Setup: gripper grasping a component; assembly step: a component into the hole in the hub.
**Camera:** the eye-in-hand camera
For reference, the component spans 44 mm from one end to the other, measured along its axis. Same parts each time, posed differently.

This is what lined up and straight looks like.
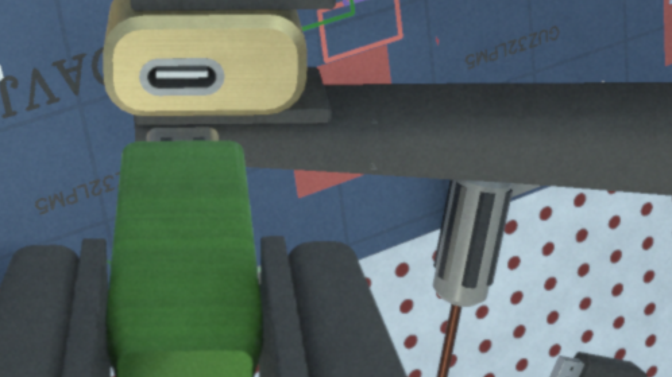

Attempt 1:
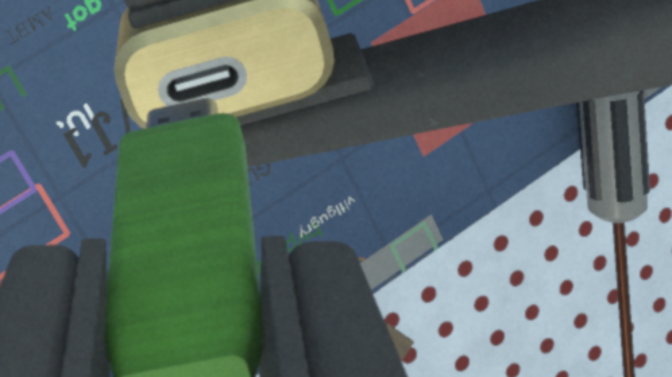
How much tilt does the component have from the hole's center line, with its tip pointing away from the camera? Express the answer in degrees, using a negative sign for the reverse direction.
-6

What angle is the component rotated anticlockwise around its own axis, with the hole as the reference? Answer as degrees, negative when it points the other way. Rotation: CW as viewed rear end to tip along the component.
-3

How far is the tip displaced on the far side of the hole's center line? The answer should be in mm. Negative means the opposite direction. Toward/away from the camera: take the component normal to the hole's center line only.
0
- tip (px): [181, 111]
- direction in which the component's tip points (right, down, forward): [-0.02, -0.45, 0.90]

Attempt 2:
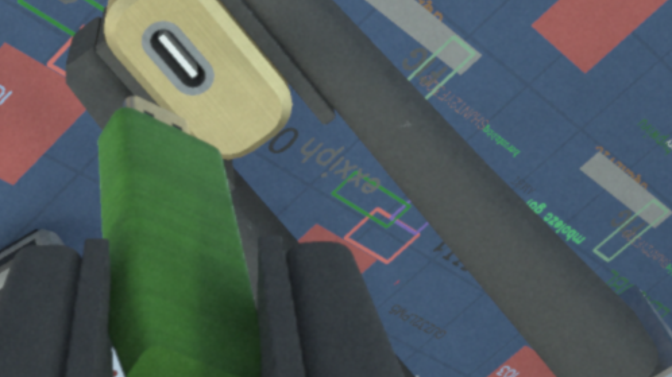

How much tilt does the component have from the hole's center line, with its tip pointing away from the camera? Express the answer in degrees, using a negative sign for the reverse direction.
-5

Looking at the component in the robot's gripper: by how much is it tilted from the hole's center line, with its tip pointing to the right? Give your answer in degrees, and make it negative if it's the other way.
-5

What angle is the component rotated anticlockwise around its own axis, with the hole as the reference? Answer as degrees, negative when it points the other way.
21

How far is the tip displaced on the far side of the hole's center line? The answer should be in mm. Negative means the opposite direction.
3
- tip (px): [155, 114]
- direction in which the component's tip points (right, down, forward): [-0.10, -0.43, 0.90]

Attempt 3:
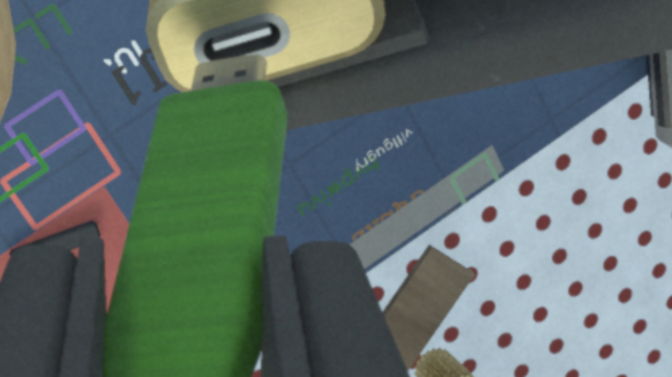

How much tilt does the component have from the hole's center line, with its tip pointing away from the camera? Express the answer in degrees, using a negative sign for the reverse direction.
-13

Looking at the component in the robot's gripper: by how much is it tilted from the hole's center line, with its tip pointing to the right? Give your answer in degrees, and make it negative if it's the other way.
7

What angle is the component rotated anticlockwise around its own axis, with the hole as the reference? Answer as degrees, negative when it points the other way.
-2

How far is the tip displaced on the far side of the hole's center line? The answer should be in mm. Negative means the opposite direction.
2
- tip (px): [231, 65]
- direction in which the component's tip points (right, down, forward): [0.14, -0.61, 0.78]

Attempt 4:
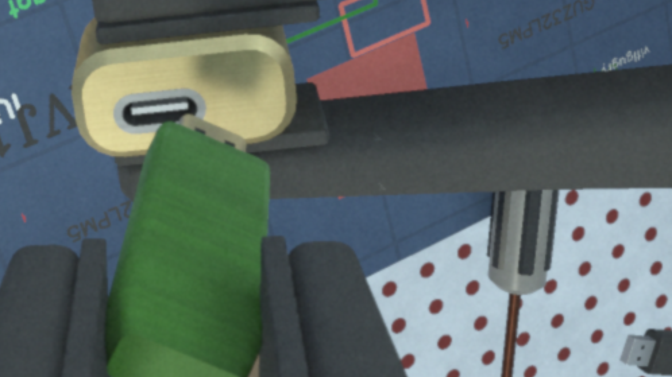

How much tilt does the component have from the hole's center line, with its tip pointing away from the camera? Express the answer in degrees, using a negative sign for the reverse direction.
-1

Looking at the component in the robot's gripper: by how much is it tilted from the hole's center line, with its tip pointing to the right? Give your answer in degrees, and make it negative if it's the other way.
5

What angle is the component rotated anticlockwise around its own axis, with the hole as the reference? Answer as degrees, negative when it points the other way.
-30

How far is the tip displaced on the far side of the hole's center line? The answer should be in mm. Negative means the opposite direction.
1
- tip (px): [212, 133]
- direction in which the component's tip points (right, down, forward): [0.08, -0.37, 0.93]

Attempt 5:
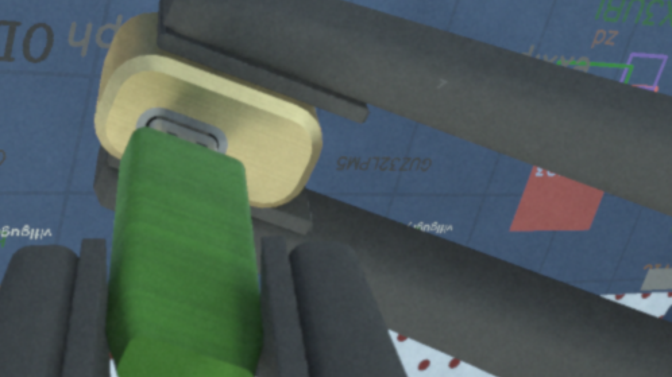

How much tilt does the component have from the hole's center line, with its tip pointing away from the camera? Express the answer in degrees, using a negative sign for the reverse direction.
0

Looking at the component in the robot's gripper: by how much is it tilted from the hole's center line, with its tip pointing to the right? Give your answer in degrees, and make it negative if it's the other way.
0

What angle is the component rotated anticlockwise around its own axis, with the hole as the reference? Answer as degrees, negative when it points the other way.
0

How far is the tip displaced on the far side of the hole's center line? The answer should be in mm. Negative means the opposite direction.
0
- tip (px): [182, 136]
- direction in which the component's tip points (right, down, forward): [-0.02, -0.35, 0.93]

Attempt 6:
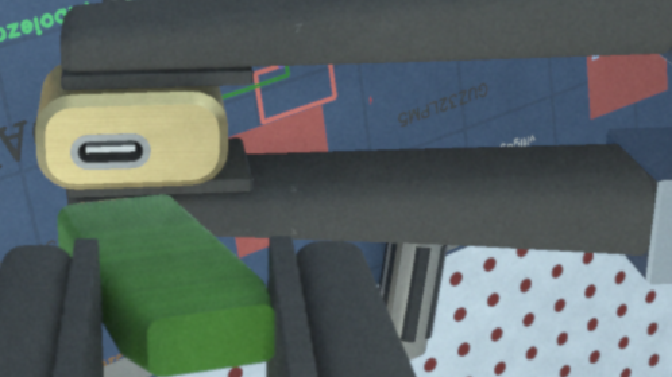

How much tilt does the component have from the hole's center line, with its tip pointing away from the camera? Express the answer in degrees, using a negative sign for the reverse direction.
13

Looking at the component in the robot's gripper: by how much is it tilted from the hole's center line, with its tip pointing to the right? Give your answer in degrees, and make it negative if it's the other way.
-12

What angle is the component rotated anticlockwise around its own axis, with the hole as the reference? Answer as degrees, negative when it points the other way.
0

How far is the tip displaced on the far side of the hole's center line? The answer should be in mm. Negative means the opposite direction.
-3
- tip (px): [104, 210]
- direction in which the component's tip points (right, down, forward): [-0.27, -0.09, 0.96]

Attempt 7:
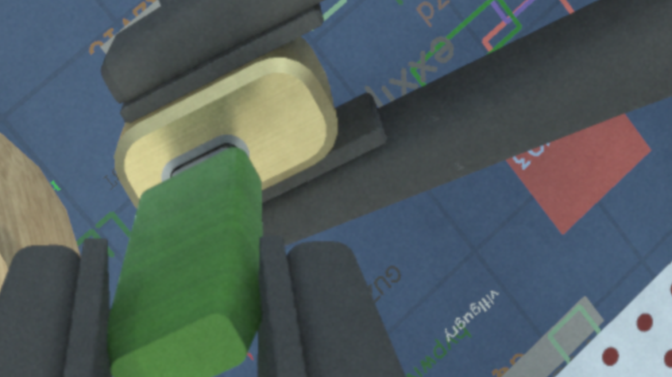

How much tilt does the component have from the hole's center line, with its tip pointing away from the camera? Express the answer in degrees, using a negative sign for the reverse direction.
0

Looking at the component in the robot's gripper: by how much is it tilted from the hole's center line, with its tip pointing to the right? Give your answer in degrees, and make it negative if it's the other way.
0

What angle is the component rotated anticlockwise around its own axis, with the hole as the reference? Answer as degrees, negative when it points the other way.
0

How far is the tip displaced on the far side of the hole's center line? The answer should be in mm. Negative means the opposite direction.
0
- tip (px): [203, 168]
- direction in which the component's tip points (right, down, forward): [0.05, -0.24, 0.97]
